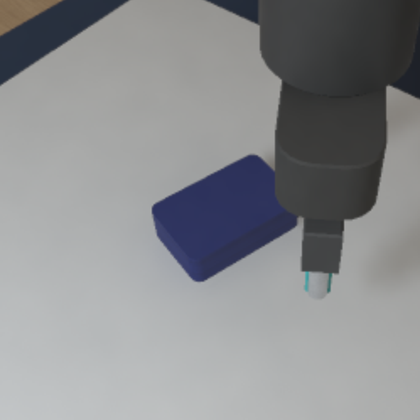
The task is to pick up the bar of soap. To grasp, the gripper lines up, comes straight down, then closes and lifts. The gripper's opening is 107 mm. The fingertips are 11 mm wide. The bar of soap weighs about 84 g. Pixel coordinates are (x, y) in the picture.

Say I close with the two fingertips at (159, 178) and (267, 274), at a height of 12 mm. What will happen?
It's held firmly, and lifts cleanly.
